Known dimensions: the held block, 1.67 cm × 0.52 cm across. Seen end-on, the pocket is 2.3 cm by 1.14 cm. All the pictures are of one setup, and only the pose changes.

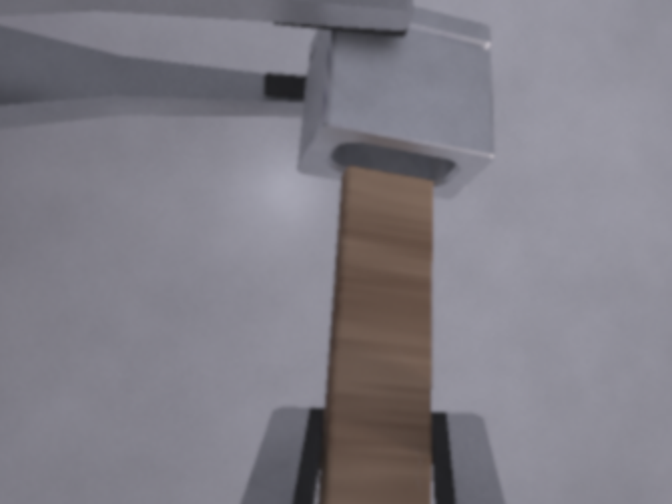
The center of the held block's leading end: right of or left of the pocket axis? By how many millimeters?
left, 1.0 mm
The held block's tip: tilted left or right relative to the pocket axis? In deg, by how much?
0°
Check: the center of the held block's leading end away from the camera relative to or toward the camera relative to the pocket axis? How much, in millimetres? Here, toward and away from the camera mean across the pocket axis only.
toward, 0.4 mm
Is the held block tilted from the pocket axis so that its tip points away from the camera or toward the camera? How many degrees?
0°
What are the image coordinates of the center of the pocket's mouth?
(393, 165)

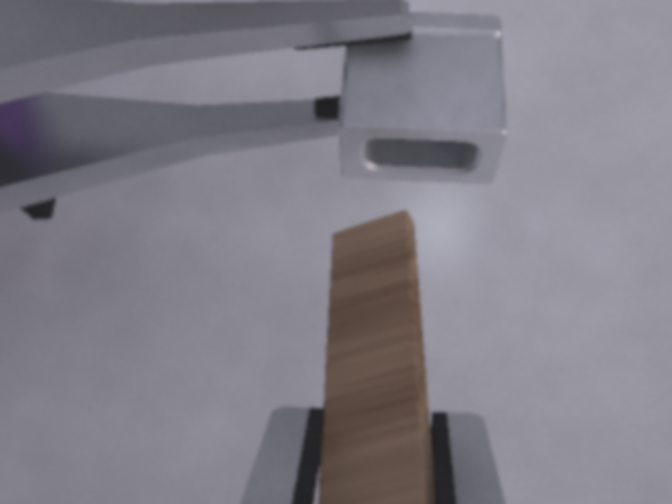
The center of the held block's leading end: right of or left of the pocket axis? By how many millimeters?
left, 9.1 mm
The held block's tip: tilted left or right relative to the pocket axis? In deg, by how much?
left, 3°
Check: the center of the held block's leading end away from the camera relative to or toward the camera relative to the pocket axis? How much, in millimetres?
away, 8.5 mm
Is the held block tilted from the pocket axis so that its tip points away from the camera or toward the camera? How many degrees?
away, 21°
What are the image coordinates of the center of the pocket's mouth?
(420, 157)

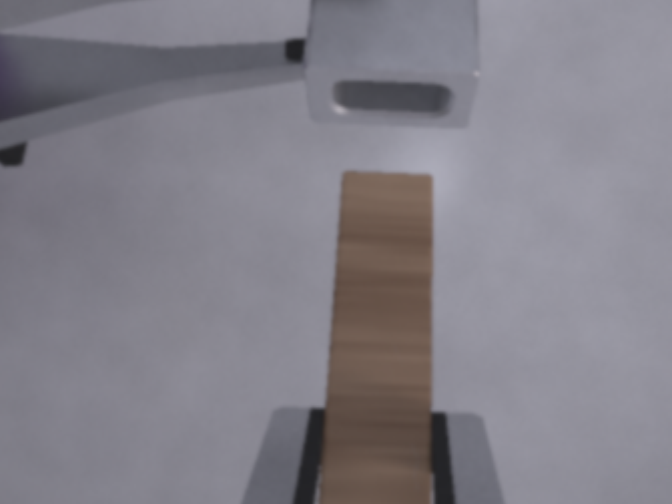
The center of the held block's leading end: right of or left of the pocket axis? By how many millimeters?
0.0 mm
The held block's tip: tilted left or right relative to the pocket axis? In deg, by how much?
0°
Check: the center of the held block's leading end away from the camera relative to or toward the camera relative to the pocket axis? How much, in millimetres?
0.0 mm
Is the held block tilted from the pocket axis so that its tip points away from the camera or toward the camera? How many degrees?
0°
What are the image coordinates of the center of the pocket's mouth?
(390, 100)

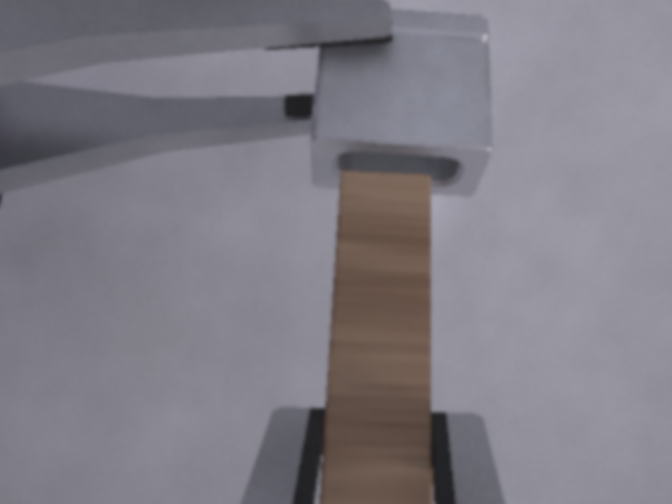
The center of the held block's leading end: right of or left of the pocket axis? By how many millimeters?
left, 2.3 mm
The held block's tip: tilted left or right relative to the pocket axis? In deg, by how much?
0°
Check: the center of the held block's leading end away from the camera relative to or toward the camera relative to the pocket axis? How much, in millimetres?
toward, 2.4 mm
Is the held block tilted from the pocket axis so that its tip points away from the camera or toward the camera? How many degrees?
0°
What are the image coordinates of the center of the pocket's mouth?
(398, 170)
